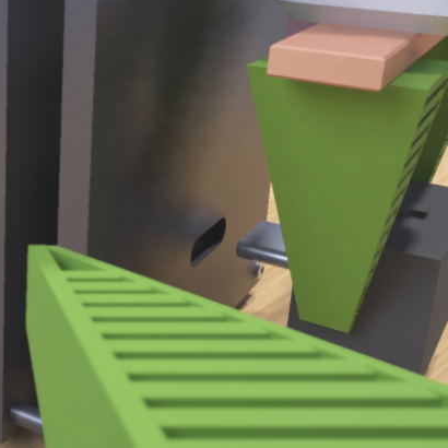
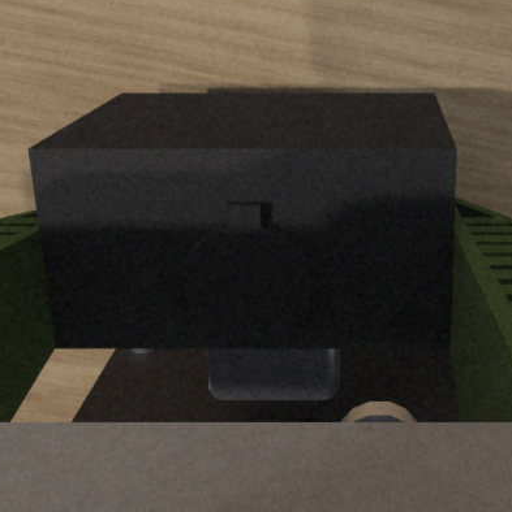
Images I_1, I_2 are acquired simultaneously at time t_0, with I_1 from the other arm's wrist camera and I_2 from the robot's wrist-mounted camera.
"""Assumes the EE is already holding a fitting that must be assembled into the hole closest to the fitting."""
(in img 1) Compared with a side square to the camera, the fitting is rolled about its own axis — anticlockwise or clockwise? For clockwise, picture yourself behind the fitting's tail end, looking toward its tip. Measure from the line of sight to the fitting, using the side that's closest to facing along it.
Anticlockwise

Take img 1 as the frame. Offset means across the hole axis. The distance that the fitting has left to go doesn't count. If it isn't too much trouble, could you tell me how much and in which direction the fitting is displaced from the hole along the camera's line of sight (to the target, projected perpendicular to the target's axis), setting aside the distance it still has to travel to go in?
15.3 mm away from the camera

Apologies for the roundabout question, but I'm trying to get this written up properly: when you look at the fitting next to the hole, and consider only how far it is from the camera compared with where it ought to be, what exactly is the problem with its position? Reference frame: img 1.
It's too far from the camera

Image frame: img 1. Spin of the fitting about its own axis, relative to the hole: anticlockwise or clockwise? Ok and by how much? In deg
0°

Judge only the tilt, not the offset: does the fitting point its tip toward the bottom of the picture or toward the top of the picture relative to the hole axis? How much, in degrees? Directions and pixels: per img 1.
Up, 1°
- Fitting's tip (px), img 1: (249, 237)
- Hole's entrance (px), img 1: (208, 241)
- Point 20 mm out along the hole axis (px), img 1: (288, 260)
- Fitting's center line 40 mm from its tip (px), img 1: (413, 277)
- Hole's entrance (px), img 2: (367, 430)
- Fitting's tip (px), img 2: (275, 391)
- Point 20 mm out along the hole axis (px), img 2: (367, 324)
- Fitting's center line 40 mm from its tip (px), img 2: (265, 164)
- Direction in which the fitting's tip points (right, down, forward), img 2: [0.00, 0.97, 0.26]
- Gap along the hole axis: 0.55 cm
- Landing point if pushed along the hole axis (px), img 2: (276, 419)
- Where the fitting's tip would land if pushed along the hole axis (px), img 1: (229, 233)

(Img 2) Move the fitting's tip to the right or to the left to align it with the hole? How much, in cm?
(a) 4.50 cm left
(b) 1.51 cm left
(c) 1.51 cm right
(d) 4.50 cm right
c
